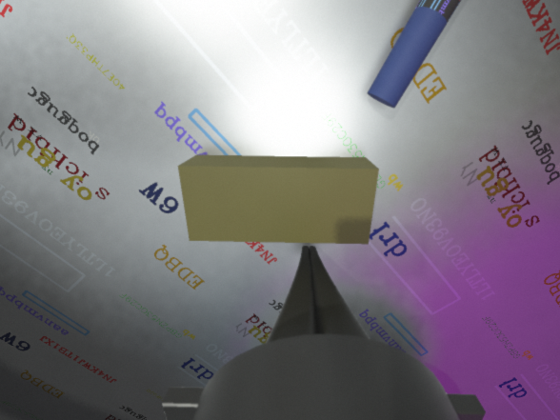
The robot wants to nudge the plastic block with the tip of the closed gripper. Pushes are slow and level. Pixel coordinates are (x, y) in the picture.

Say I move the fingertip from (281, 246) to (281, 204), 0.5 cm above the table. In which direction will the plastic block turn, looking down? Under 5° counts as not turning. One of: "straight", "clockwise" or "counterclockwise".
straight
